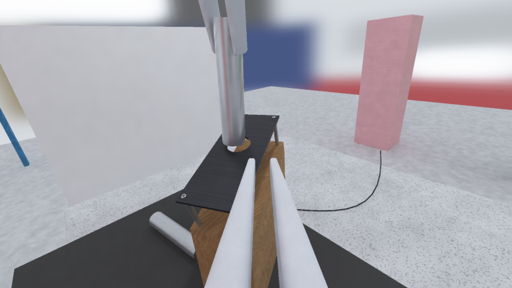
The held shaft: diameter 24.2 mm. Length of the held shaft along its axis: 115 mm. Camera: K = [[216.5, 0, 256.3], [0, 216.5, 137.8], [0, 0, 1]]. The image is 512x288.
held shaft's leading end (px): (233, 141)
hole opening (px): (238, 143)
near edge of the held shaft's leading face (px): (235, 146)
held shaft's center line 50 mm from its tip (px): (231, 94)
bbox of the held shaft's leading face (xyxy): [222, 136, 245, 146]
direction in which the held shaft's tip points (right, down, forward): [0.00, 0.90, 0.44]
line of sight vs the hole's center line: 53 deg
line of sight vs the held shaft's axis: 63 deg
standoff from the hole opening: 3.1 mm
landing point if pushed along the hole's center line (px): (234, 143)

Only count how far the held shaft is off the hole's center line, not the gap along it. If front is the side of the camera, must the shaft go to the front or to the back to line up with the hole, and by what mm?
To the front, 3.0 mm.

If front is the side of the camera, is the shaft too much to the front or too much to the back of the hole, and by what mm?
Too much to the back, 3.0 mm.

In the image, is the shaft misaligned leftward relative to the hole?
Yes

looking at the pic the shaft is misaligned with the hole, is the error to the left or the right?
to the left

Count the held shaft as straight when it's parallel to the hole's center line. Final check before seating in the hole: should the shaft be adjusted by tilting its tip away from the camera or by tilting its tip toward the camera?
It should be adjusted by tilting its tip 9° away from the camera.

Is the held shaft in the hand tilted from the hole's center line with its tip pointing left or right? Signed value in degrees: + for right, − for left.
-11

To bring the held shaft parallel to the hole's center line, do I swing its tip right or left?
right
